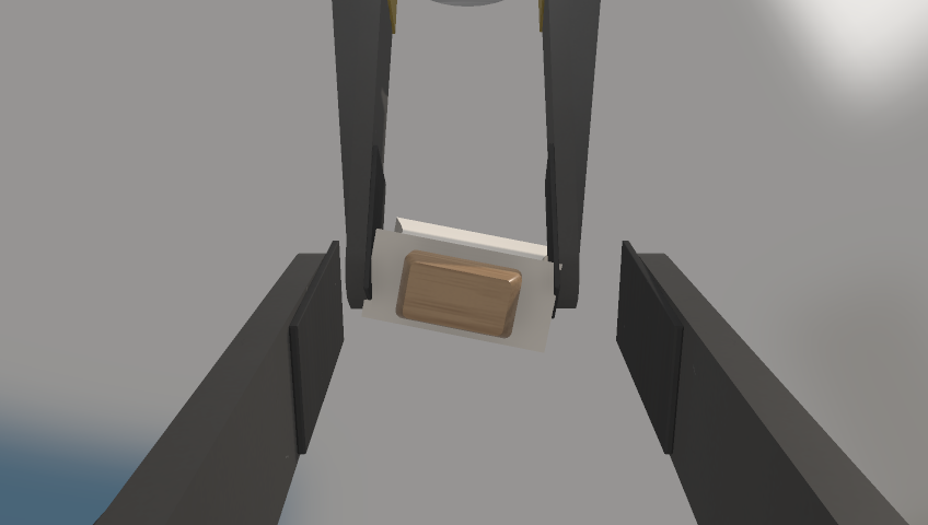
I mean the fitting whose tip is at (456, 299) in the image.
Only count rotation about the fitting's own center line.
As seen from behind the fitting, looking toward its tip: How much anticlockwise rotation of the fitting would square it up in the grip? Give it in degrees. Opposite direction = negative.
-11
